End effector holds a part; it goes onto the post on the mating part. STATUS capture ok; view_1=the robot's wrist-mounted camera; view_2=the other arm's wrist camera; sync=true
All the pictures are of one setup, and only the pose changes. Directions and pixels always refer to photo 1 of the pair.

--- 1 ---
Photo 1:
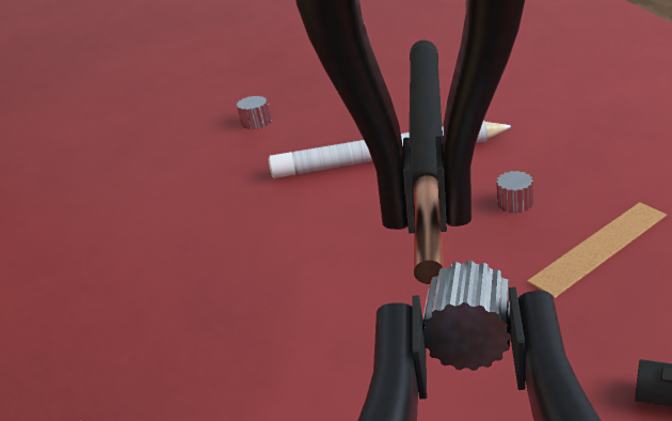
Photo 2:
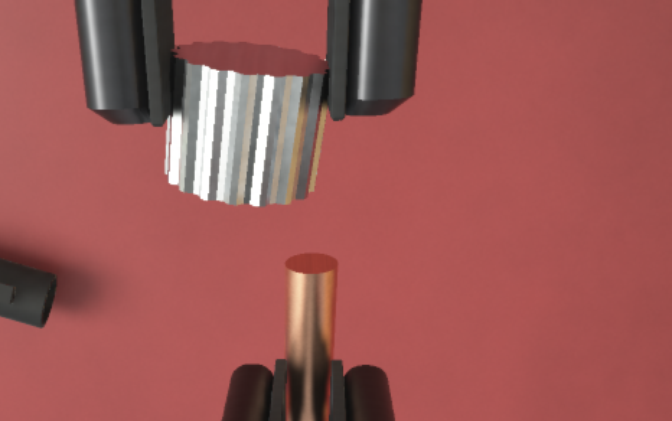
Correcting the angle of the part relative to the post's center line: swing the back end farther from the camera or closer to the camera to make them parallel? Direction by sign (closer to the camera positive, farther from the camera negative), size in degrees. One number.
0
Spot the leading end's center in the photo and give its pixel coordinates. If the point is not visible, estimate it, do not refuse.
[470, 294]
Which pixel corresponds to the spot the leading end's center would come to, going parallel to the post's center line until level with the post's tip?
[467, 261]

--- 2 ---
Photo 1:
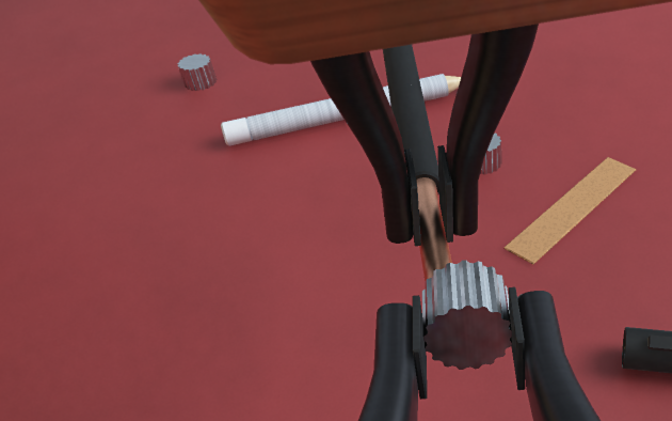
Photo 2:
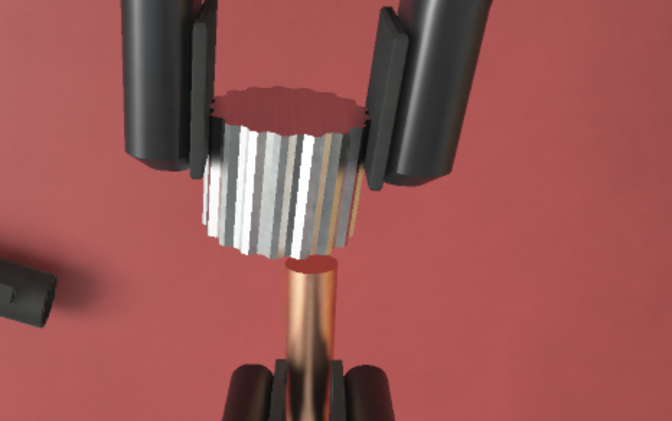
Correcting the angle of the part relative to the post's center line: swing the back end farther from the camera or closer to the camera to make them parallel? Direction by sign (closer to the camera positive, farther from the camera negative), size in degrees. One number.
-4
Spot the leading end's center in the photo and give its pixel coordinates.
[464, 292]
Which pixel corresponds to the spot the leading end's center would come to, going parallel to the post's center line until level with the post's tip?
[459, 270]
